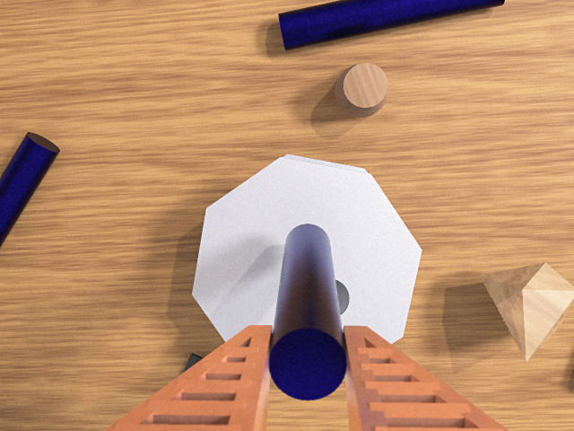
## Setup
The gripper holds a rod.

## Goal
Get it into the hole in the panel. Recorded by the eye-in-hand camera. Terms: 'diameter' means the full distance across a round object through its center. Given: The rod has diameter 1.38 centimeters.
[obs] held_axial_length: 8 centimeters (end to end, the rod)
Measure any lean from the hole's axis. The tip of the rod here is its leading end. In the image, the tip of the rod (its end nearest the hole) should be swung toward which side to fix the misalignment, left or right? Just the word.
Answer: right

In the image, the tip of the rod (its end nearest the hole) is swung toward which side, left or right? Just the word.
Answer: left

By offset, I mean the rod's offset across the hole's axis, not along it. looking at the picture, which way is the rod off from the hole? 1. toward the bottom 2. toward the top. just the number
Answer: 2

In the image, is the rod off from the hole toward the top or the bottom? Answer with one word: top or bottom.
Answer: top

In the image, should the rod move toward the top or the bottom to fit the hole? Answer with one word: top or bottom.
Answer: bottom

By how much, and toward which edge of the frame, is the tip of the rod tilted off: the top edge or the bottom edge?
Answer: 5° toward the top edge

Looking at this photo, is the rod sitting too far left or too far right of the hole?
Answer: It's sitting too far left.

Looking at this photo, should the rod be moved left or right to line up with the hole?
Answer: It should be moved right.

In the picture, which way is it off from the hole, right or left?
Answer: left
